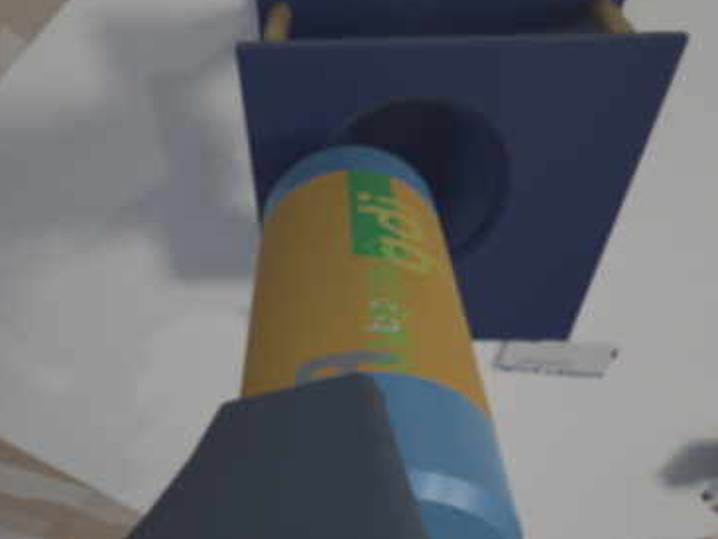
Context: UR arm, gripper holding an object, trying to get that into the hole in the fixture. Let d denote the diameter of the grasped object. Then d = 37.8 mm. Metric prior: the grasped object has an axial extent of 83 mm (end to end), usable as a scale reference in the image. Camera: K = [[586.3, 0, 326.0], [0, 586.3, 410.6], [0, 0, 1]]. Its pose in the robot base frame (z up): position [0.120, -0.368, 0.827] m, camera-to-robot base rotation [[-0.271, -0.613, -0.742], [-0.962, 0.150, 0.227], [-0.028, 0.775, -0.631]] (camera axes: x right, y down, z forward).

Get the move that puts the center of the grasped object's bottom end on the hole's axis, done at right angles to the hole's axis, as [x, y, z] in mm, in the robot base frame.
[-1.2, -13.3, 0.0]
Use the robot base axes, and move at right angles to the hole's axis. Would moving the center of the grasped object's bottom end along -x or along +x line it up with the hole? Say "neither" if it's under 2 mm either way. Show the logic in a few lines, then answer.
Move right ≈ 13.4 mm, along [-0.16, -0.99, 0.00]
Move farther from the camera ≈ -0.9 mm, along [-0.99, 0.16, 0.00]
x: 13.4 × -0.16 + -0.9 × -0.99 = -1.3 mm
So: neither
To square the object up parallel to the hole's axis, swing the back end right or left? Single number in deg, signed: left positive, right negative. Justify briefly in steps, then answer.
Leading end at (348, 228)
30 mm back along its center line: (354, 312)
If it were straight, that would be at (348, 320)
The difference has a component of 6.9 px right
At about 5.34 px/mm, that's 6.9 / 5.34 = 1.3 mm
Its back end leans asin(1.3 / 30) = 2° that way, so its leading end points left
So: 2
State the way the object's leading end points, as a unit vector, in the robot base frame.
[-0.06, 0.05, -1.00]
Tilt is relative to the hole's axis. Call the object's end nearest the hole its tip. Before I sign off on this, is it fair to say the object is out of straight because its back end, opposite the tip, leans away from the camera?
No
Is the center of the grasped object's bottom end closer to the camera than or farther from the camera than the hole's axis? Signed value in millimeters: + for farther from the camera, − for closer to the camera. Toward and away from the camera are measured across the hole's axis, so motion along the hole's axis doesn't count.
0.9
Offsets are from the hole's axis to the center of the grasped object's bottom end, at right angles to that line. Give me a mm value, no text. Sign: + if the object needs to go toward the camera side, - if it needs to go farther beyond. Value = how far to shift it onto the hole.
0.9
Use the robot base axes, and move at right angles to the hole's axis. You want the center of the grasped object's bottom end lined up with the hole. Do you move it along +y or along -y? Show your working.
Move right ≈ 13.4 mm, along [-0.16, -0.99, 0.00]
Move farther from the camera ≈ -0.9 mm, along [-0.99, 0.16, 0.00]
y: 13.4 × -0.99 + -0.9 × 0.16 = -13.4 mm
So: -y
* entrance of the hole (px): (407, 198)
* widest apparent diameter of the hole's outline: 188 px
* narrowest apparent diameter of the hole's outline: 165 px
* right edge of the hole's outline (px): (500, 190)
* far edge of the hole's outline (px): (407, 272)
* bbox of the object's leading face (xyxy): [272, 152, 425, 291]
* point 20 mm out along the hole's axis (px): (413, 251)
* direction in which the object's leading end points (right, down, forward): [-0.01, -0.73, 0.68]
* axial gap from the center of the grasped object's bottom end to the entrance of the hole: 8.5 mm
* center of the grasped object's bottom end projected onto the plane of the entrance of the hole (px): (348, 207)
